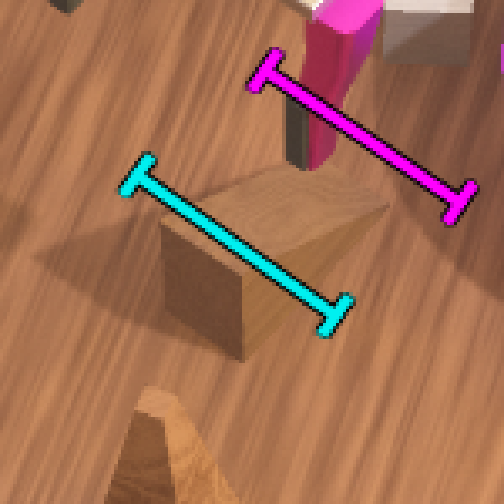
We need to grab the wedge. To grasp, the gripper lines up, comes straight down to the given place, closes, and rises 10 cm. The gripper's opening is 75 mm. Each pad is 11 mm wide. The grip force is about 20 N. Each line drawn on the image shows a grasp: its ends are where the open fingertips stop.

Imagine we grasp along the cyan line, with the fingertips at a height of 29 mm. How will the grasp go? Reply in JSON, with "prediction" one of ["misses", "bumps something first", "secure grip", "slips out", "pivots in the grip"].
{"prediction": "secure grip"}
